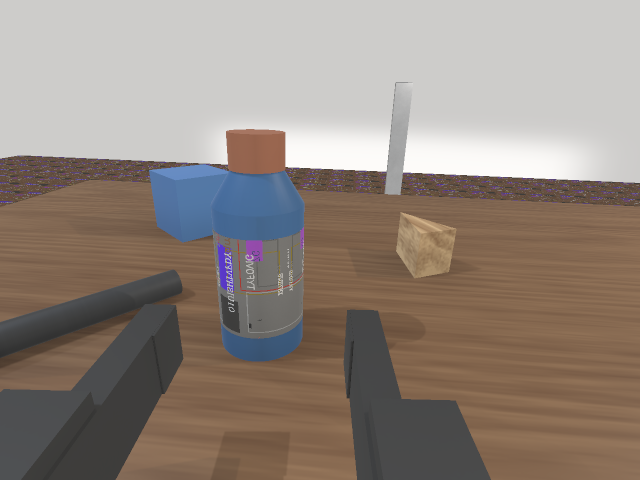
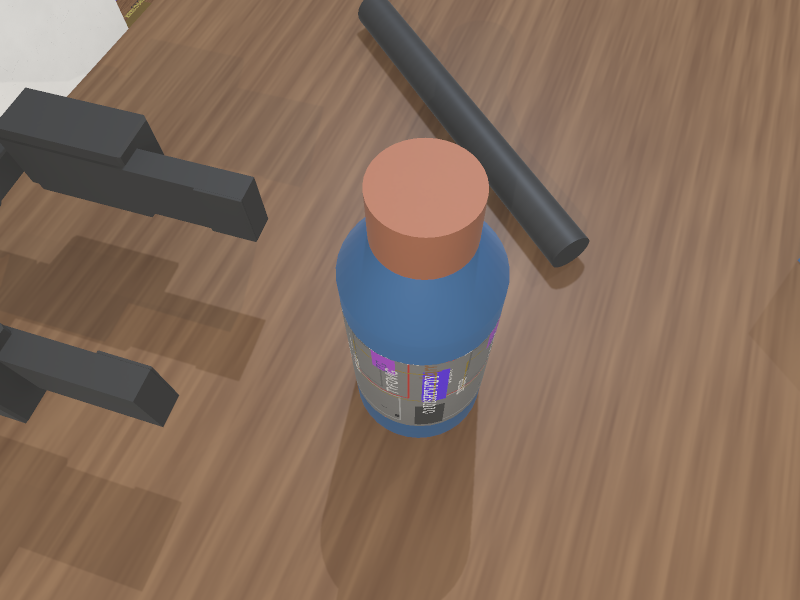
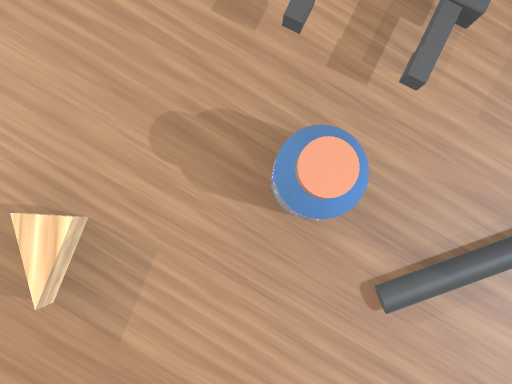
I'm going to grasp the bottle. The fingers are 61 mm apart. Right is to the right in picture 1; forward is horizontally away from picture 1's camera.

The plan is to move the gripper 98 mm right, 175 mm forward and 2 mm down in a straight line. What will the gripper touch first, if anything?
The bottle
